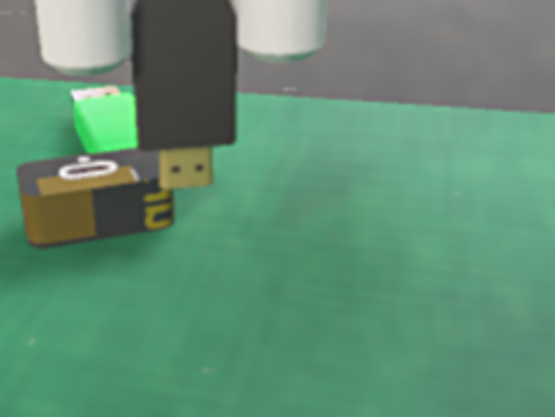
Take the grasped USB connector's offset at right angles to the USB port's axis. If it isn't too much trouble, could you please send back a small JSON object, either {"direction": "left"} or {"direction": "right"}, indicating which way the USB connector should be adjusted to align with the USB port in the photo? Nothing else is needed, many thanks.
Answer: {"direction": "left"}
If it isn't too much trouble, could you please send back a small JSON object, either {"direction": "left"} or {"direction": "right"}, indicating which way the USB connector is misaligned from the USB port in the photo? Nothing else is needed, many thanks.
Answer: {"direction": "right"}
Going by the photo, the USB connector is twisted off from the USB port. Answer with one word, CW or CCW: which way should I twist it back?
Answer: CCW
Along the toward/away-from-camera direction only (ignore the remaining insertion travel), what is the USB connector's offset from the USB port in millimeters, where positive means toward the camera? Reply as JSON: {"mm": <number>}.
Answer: {"mm": 33}
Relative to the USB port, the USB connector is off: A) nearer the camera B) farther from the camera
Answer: A
